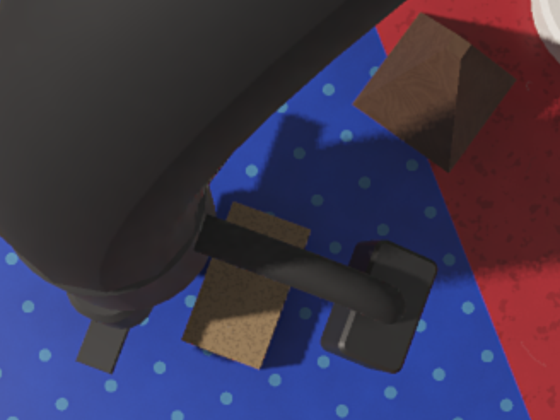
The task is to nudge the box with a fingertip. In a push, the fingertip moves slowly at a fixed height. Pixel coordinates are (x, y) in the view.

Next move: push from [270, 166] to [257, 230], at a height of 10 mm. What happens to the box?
It slides along with almost no turn.
